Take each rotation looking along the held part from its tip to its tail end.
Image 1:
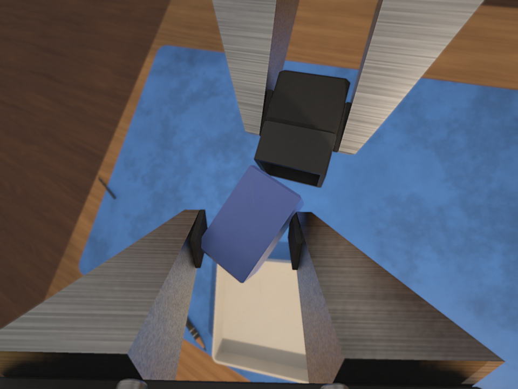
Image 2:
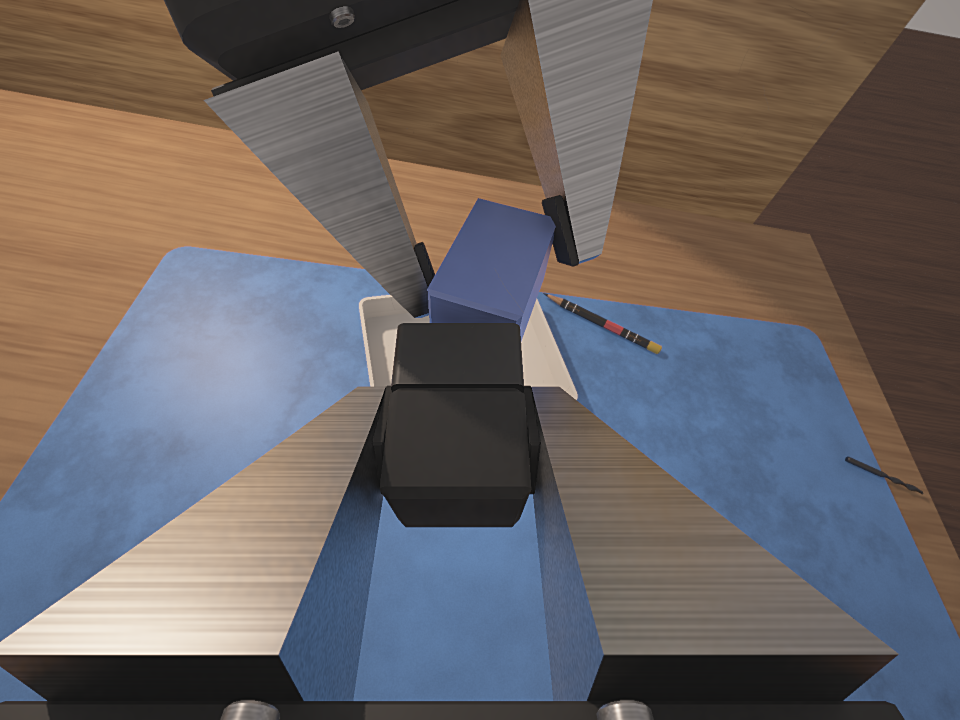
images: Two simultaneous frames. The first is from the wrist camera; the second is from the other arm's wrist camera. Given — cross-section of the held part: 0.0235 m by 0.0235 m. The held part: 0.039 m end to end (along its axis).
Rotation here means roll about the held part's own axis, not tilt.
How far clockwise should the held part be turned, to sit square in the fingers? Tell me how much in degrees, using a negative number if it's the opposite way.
-17
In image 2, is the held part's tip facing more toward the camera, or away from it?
toward
